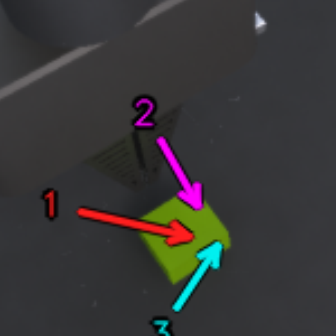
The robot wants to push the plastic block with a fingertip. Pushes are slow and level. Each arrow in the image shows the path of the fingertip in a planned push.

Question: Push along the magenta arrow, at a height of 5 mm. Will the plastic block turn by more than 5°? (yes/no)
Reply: yes
